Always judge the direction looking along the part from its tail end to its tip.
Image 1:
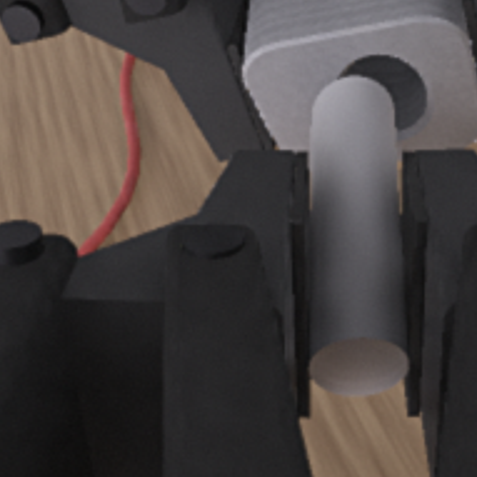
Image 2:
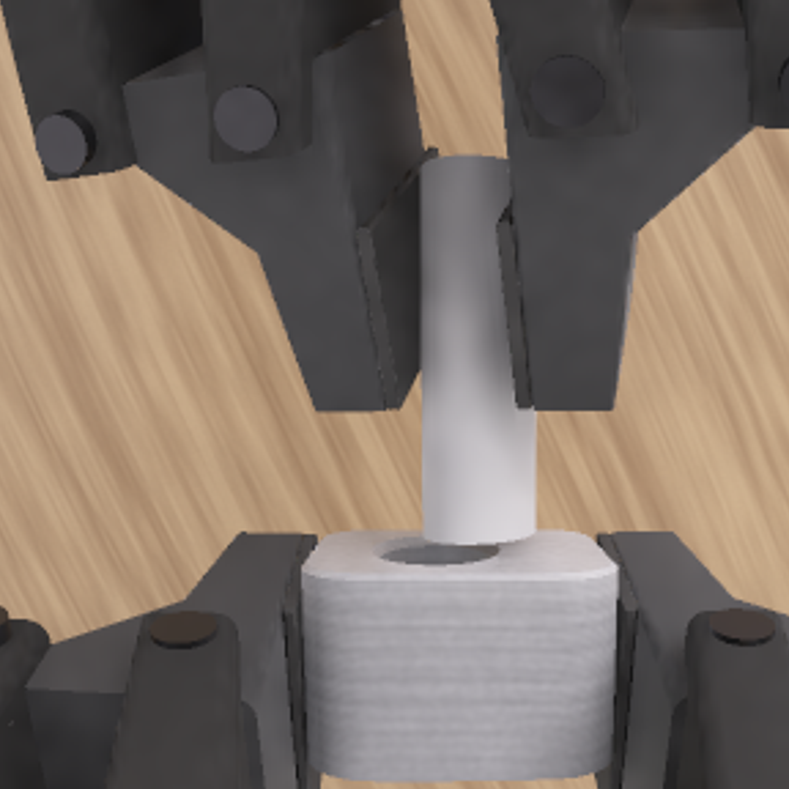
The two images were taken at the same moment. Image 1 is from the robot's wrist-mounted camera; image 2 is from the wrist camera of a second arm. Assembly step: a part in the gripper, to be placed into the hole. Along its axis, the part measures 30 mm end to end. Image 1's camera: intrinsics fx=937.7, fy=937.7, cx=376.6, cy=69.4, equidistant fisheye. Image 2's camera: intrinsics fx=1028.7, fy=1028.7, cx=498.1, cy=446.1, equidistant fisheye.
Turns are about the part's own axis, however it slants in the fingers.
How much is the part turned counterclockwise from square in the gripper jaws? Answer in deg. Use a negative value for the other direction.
-3
